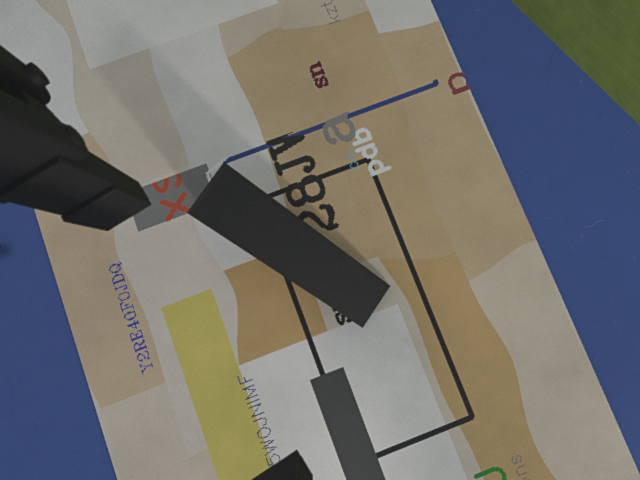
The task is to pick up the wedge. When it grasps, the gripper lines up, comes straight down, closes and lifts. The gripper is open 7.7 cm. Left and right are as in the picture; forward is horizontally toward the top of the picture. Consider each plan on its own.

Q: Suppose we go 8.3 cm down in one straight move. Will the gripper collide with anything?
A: Yes

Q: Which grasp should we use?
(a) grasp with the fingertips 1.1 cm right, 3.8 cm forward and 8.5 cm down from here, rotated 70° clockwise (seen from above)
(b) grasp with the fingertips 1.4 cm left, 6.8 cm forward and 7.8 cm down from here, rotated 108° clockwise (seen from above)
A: (a)

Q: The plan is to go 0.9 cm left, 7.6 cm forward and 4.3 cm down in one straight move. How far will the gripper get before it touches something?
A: All the way

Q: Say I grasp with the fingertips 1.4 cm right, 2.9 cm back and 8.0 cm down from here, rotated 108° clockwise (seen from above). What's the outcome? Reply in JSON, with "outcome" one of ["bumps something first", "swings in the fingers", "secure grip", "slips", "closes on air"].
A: {"outcome": "closes on air"}

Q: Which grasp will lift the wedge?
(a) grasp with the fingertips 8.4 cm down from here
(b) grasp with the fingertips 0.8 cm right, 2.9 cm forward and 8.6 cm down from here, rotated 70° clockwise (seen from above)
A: (b)

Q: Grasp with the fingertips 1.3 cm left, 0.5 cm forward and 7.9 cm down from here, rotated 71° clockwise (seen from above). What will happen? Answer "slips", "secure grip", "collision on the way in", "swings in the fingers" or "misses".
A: collision on the way in
